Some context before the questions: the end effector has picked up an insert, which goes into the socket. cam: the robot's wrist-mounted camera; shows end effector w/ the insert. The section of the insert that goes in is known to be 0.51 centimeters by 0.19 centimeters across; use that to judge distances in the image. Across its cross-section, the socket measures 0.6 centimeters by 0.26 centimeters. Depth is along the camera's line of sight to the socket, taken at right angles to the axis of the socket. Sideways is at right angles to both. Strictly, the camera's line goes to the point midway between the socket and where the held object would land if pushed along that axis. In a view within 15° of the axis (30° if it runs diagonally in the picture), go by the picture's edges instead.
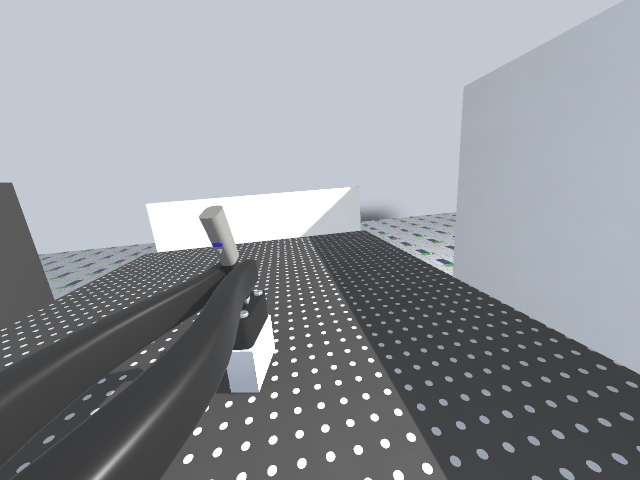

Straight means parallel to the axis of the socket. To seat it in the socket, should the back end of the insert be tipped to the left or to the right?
right

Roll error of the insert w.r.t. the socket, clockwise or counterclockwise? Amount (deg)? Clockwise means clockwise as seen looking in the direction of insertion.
Hard to tell from this view: probably between 49° clockwise and 8° counterclockwise. I'd look again from closer, or from another side.

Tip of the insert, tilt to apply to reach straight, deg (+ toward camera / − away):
20°
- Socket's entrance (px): [243, 307]
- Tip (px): [247, 301]
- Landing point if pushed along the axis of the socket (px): [248, 306]
